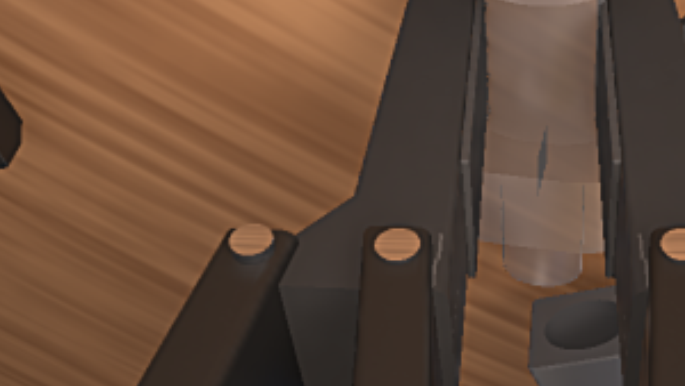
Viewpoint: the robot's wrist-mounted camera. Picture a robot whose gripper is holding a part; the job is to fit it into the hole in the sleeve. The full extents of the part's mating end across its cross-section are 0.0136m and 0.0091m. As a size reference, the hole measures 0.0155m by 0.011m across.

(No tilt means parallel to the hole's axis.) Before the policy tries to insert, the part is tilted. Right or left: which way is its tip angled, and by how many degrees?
Left, 17.0 degrees
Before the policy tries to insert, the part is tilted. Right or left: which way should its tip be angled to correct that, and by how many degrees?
Right, 17.0 degrees
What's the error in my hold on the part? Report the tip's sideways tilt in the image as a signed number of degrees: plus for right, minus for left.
-17.0°
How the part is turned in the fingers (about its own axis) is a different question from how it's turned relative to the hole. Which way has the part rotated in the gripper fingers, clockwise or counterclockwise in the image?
Clockwise
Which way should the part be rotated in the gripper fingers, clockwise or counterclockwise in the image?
Counterclockwise
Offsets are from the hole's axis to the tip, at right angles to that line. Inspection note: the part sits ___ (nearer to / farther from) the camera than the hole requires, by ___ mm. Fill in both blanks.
Farther from, 3.3 mm
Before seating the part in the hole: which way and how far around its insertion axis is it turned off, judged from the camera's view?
clockwise 7.1°
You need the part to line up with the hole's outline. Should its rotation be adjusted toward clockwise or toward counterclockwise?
It should be adjusted toward counterclockwise.
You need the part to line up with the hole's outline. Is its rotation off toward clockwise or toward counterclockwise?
It's off toward clockwise.
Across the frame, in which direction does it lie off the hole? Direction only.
left
